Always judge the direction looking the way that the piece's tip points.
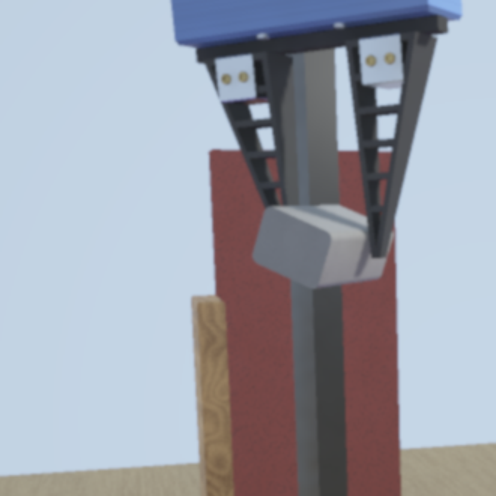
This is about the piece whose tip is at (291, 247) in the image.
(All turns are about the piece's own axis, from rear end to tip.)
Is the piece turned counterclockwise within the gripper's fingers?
yes
